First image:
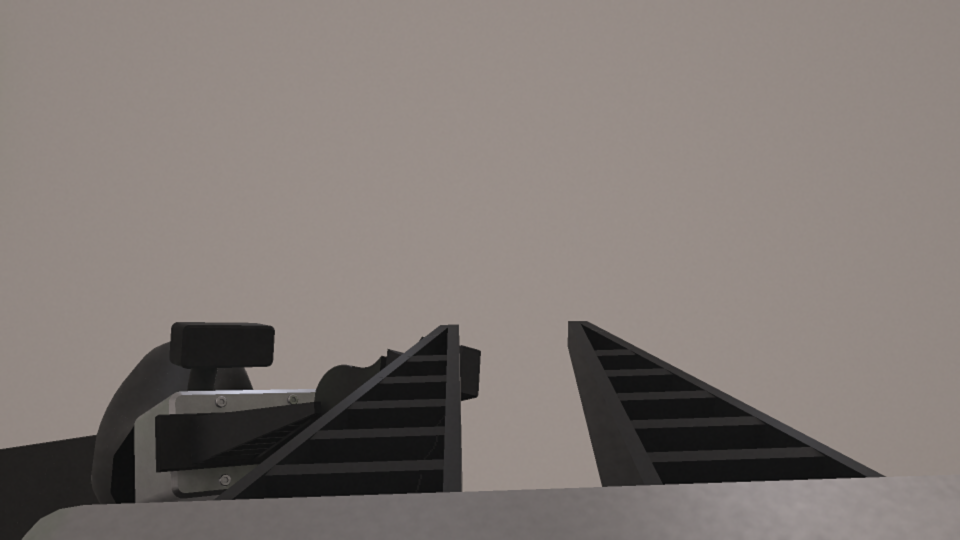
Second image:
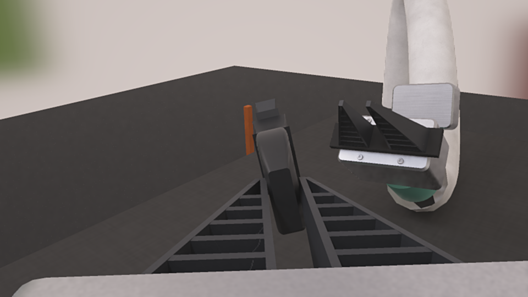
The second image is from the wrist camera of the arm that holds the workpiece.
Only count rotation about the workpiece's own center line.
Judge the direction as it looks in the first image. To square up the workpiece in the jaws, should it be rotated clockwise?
no
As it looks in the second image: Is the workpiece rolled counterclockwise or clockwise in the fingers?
counterclockwise
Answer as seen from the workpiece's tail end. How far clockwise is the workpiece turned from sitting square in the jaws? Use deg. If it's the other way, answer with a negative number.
-11.9
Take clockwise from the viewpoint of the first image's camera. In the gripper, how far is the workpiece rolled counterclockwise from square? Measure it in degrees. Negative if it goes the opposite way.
-11.9
